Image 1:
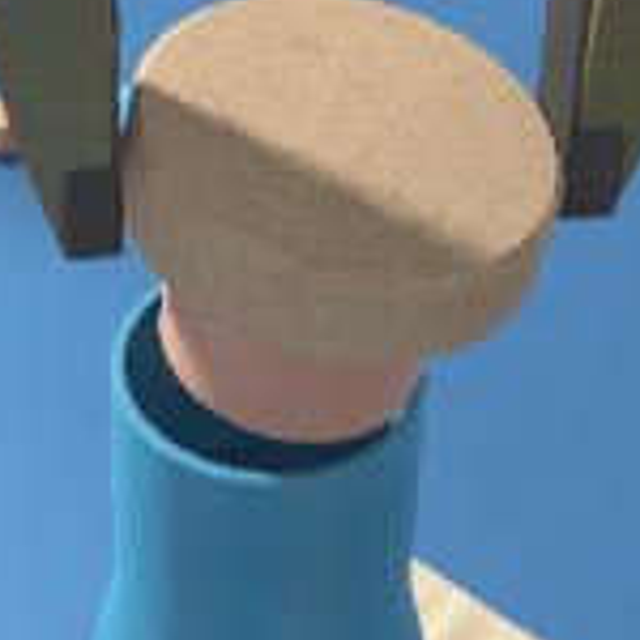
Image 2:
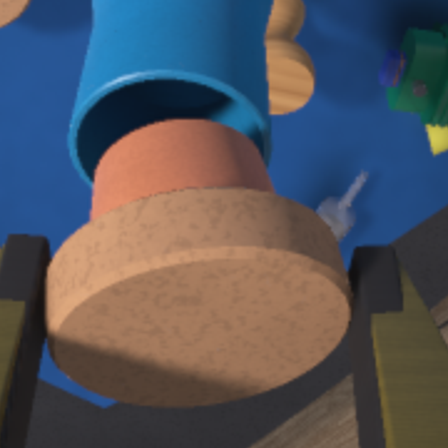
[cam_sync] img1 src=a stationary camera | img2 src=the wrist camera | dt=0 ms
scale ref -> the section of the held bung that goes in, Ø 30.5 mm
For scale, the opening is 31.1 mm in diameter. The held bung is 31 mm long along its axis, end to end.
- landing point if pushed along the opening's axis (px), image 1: [288, 371]
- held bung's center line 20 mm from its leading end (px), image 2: [194, 281]
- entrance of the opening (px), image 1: [268, 362]
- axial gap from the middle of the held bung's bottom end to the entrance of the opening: 4.7 mm
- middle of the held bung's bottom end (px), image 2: [179, 179]
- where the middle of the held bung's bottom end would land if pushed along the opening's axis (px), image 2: [180, 159]
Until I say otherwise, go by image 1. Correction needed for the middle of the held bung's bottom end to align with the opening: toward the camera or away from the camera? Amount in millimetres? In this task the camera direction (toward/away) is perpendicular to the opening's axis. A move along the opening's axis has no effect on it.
1.2 mm away
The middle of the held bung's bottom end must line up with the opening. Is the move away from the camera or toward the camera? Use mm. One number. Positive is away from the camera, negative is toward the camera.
1.2
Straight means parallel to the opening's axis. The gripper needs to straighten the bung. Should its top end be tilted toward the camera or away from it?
away
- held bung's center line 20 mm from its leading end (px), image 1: [327, 204]
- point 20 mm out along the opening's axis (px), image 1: [272, 223]
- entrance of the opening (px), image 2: [169, 152]
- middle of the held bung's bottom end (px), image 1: [289, 340]
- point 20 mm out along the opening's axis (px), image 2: [162, 245]
